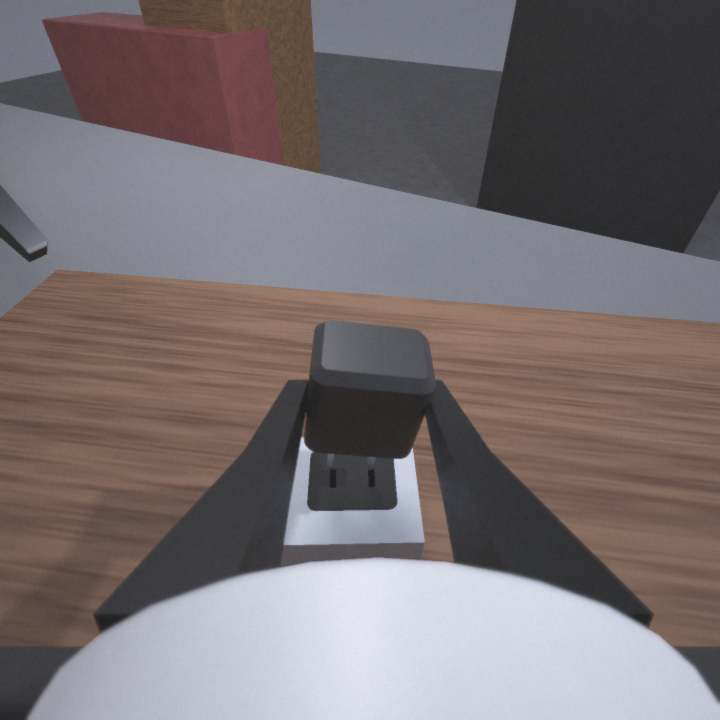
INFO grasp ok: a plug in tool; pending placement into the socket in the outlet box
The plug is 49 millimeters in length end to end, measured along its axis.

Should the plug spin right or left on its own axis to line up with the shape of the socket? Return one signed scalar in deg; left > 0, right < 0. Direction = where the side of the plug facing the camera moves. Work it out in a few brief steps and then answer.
Across its tip, its midline runs from [327, 458] to [371, 462]
Matched to the socket, that would run from [327, 458] to [371, 461]
So it's rolled about 1° left
Answer: -1
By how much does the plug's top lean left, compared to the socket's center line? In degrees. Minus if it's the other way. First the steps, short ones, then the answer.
Tip at [349, 460]
30 mm back along its center line: [363, 398]
If it were straight, that would be at [347, 398]
The difference has a component of 15.5 px right
At about 3.7 px/mm, that's 15.5 / 3.7 = 4.2 mm
Its top leans asin(4.2 / 30) = 8° that way, so its tip points left
Answer: -8
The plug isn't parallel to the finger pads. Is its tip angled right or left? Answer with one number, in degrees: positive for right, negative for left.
-8
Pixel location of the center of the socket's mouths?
[352, 477]
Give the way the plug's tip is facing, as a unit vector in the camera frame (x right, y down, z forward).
[-0.14, 0.72, 0.68]
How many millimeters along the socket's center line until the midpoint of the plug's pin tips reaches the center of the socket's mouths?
9.0 mm
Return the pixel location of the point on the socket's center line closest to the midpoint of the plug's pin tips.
[351, 462]
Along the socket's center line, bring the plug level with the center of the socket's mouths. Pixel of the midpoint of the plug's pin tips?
[350, 475]
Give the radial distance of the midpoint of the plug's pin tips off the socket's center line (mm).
1.1 mm
